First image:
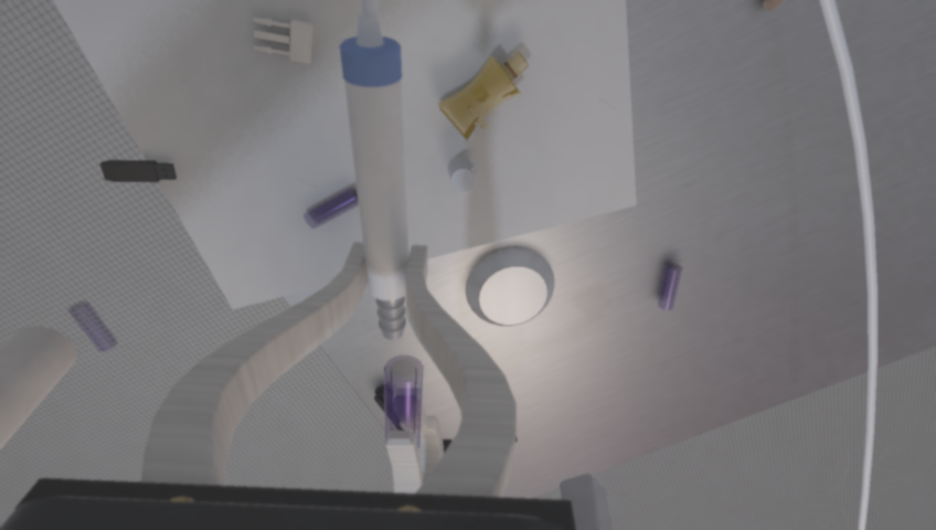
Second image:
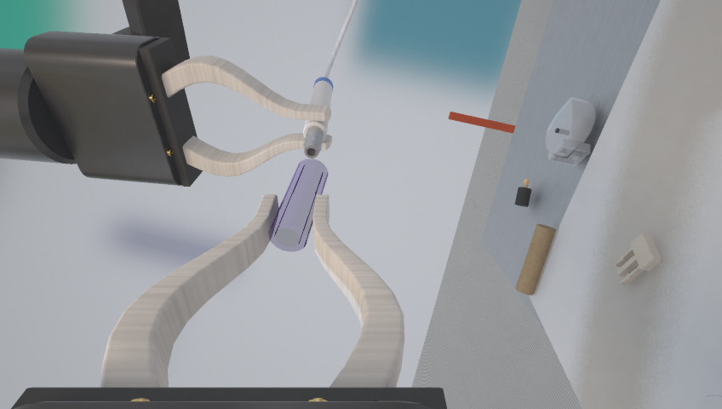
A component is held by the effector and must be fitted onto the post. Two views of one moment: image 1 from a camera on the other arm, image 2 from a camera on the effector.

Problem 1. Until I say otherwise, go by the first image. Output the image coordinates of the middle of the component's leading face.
(403, 367)

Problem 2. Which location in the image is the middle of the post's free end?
(393, 332)

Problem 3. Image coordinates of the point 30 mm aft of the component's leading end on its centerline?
(403, 420)

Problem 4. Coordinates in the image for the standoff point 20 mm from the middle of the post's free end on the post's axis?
(395, 368)

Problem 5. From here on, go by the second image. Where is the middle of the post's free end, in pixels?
(311, 152)

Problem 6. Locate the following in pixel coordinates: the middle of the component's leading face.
(312, 171)

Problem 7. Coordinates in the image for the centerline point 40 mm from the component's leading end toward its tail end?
(290, 229)

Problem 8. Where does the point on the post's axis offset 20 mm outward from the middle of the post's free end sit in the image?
(307, 172)

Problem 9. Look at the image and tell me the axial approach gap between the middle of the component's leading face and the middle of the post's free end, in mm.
23.1 mm

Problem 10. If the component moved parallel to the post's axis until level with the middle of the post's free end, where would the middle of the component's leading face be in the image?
(316, 147)

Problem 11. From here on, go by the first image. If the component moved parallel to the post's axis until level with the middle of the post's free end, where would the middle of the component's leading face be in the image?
(401, 326)

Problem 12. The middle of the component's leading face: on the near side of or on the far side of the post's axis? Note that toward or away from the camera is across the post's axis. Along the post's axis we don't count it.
far side

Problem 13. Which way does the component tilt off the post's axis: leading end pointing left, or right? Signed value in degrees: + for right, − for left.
3

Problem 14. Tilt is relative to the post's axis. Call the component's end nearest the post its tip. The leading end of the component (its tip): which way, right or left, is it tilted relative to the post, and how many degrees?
Right, 3°

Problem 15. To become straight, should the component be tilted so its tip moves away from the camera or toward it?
It should be tilted so its tip moves toward the camera.

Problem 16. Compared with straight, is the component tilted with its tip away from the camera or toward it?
It's tilted with its tip away from the camera.
